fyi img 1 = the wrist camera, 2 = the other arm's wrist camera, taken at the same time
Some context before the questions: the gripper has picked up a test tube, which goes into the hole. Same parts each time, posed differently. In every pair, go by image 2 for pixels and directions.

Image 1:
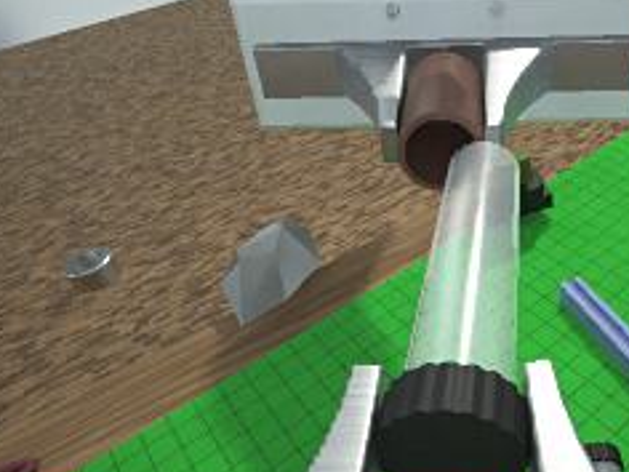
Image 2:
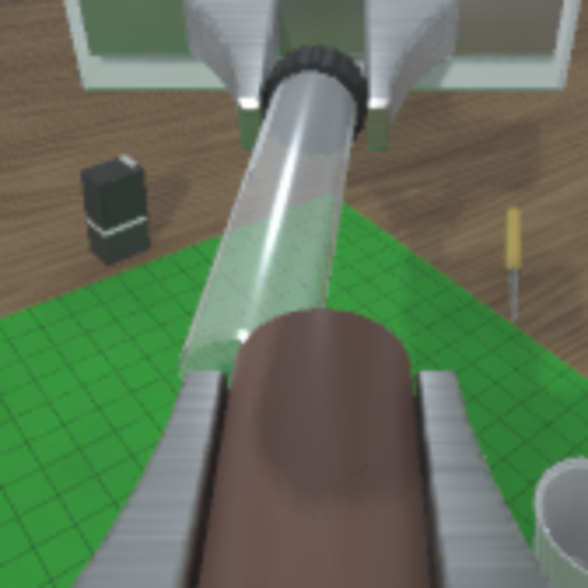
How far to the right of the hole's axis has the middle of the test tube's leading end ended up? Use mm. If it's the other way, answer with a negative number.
-10.3
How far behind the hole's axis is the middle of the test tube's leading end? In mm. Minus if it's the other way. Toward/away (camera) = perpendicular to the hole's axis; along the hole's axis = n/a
5.7
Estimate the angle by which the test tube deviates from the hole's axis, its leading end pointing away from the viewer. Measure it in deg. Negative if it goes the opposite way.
1

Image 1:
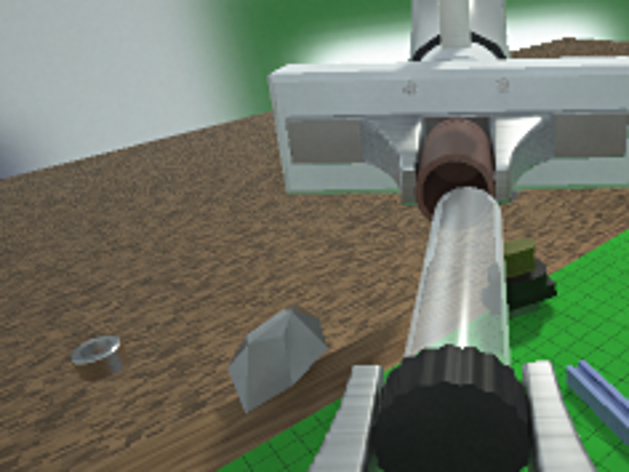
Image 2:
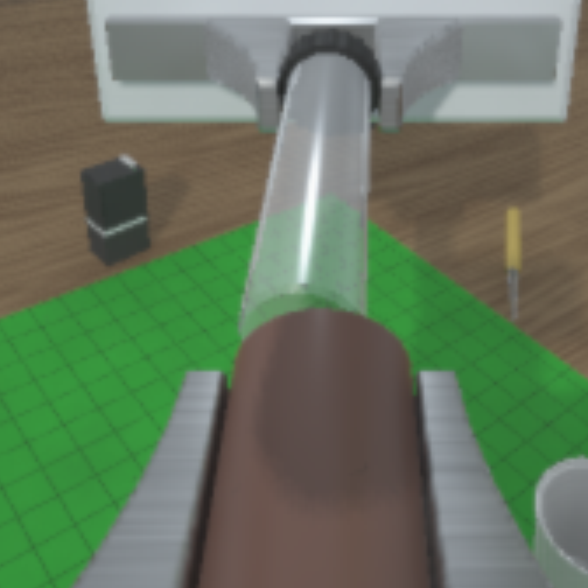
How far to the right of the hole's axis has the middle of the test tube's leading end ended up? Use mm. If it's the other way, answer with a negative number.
-3.2
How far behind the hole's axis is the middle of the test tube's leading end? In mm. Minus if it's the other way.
3.7
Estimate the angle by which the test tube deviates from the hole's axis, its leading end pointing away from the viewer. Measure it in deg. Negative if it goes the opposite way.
0

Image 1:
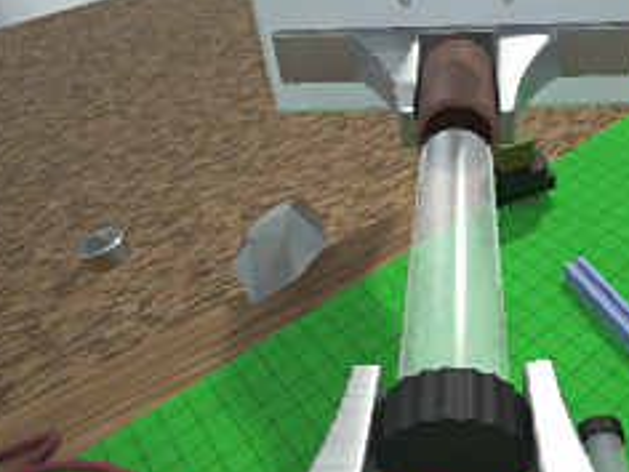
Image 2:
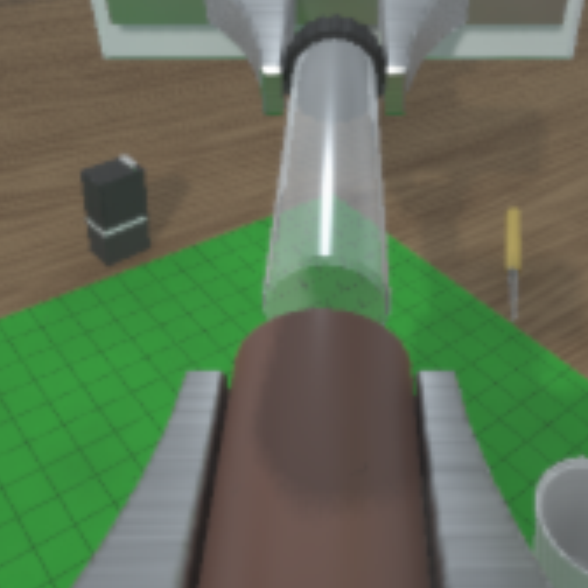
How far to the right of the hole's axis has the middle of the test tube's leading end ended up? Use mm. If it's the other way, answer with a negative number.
0.2
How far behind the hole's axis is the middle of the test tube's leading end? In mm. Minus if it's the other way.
0.0
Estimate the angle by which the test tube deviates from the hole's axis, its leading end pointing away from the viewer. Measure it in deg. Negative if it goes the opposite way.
-1

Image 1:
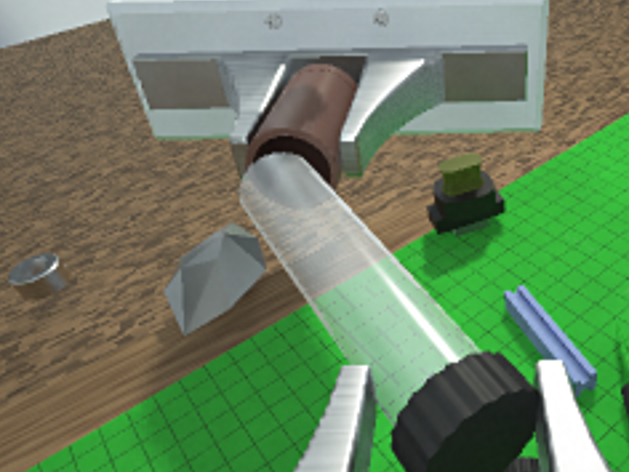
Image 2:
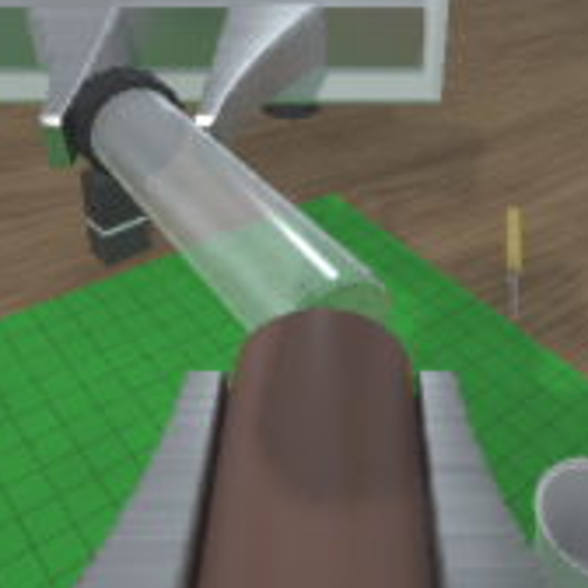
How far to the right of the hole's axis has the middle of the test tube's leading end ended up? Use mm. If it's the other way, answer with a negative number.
2.2
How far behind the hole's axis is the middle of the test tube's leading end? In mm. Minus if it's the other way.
0.1
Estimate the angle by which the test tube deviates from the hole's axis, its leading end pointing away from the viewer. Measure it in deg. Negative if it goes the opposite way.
-5

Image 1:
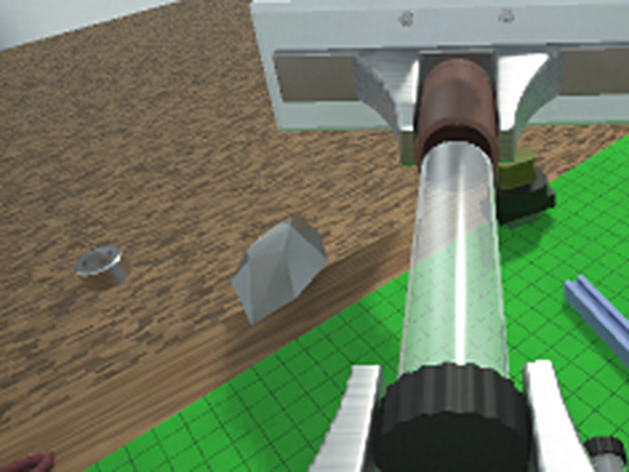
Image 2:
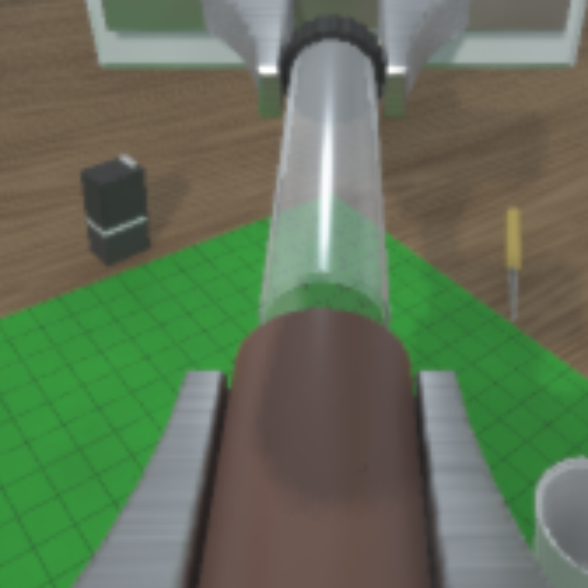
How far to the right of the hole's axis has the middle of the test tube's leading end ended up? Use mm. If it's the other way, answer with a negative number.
0.0
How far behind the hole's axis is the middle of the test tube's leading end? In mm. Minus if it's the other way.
0.0
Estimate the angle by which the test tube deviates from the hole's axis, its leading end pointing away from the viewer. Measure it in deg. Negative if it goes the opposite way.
0
